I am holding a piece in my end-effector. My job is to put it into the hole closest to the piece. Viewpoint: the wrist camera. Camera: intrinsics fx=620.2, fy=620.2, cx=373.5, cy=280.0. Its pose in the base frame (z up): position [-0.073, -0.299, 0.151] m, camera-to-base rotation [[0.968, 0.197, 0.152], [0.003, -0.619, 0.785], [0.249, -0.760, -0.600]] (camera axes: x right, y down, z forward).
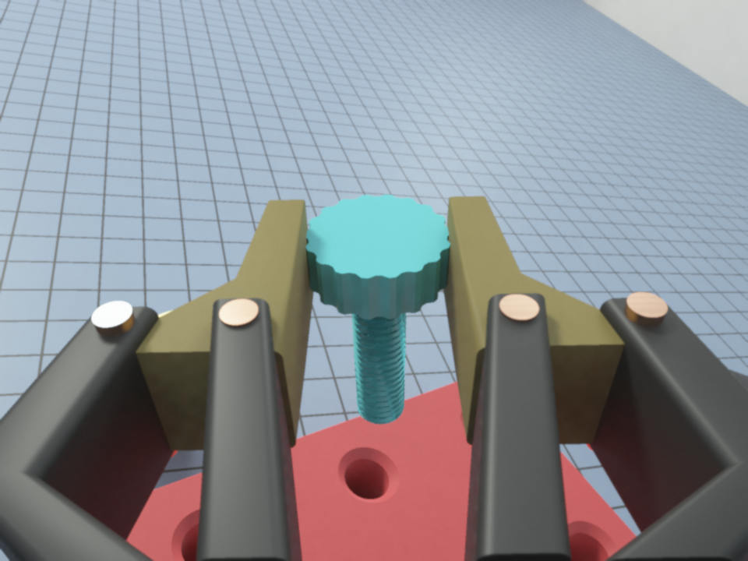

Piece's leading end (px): (380, 406)

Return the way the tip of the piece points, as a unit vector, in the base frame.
[0.27, 0.01, -0.96]

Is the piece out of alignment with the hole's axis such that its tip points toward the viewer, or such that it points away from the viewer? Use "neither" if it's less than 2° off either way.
Away

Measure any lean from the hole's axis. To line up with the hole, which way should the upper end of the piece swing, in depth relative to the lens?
Away from the lens

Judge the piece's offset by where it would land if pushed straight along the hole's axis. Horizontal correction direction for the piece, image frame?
right
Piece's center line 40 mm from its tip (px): (377, 249)
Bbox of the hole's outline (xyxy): [346, 454, 391, 494]

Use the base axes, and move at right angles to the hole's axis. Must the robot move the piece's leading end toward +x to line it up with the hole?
Yes

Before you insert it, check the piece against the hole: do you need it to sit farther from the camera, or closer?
Farther

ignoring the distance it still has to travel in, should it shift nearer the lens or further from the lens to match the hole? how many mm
further from the lens, 5.0 mm
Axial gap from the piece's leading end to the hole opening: 28.6 mm
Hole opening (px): (369, 473)

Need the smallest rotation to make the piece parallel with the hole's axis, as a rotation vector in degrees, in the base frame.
[0, 15, 0]

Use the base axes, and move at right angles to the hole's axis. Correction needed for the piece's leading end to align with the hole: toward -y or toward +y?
+y

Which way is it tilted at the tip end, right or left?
right

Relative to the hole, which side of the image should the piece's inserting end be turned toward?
Left
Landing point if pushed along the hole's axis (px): (349, 484)
